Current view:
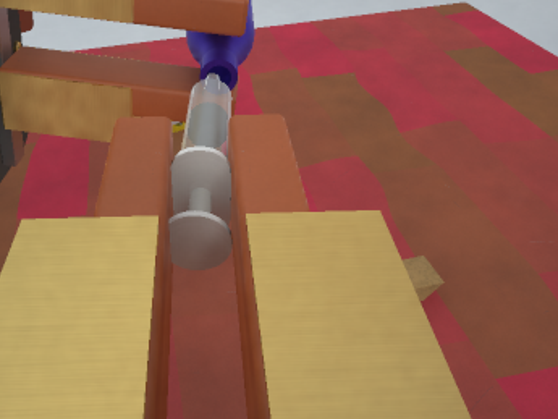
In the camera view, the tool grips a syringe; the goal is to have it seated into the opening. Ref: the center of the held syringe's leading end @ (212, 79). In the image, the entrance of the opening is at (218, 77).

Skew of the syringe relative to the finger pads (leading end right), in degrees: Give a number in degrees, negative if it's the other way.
4

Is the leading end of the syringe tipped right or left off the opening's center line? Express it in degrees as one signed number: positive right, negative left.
1

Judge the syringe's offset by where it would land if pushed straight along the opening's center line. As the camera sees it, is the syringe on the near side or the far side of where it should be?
the near side

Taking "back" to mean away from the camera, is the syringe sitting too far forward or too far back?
too far forward

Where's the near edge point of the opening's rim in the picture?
(219, 65)

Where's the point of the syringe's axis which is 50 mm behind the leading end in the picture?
(202, 176)

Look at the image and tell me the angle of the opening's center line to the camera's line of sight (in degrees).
25°

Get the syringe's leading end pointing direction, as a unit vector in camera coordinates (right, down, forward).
[0.04, -0.58, 0.82]

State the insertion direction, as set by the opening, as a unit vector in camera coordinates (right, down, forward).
[0.02, -0.57, 0.82]

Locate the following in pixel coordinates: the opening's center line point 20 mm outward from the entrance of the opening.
(217, 106)

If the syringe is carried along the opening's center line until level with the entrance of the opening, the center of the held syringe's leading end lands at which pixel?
(213, 62)
